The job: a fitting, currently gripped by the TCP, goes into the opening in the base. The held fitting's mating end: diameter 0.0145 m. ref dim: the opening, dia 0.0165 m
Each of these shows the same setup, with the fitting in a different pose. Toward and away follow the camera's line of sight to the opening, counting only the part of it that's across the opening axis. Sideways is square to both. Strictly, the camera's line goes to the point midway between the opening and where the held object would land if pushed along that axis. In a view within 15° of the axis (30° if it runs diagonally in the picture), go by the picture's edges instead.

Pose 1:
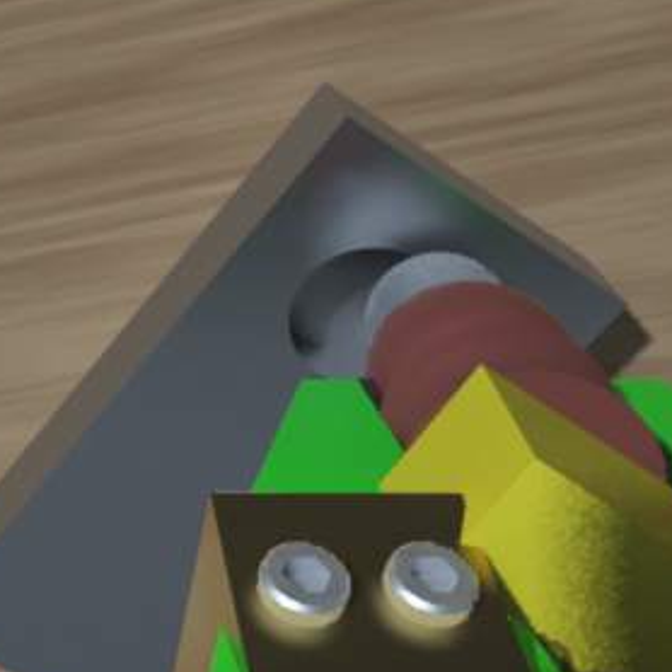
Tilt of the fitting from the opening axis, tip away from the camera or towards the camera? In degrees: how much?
away, 11 degrees
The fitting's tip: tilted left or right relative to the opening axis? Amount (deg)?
right, 1 degree

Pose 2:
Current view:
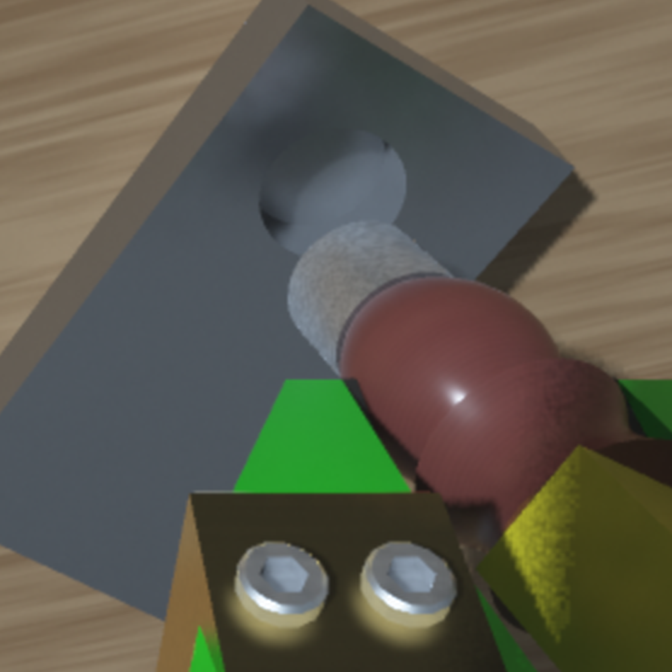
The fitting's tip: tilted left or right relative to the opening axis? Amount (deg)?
left, 10 degrees

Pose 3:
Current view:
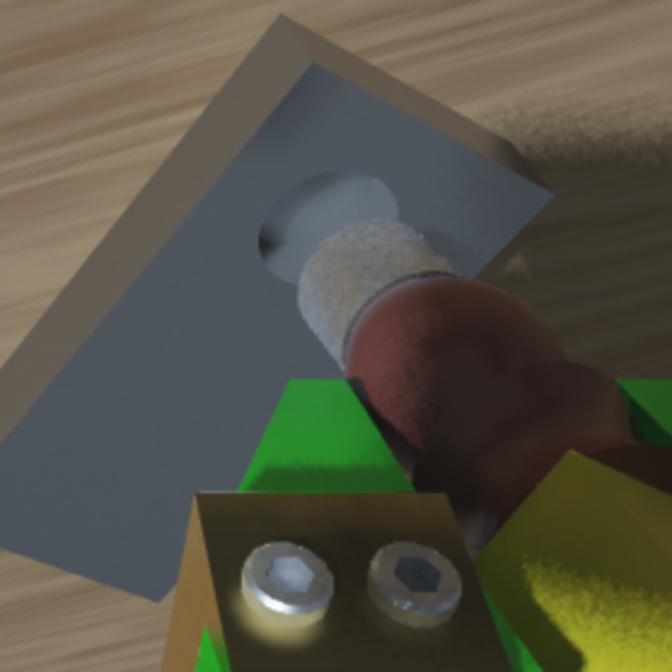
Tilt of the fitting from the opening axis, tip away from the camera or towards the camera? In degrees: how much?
away, 4 degrees
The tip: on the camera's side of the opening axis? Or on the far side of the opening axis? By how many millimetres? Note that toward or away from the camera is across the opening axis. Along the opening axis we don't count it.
camera's side, 8.5 mm
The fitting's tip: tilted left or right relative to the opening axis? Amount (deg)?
left, 7 degrees

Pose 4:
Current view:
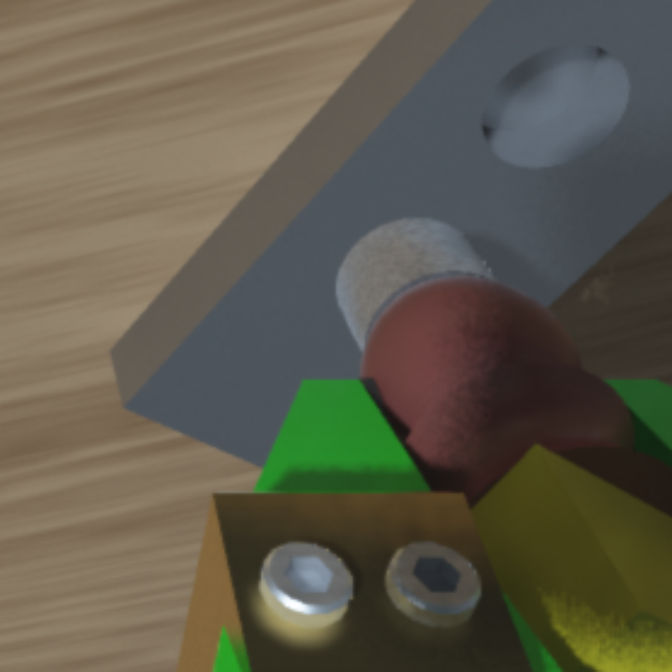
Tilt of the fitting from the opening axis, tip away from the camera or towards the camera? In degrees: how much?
away, 8 degrees
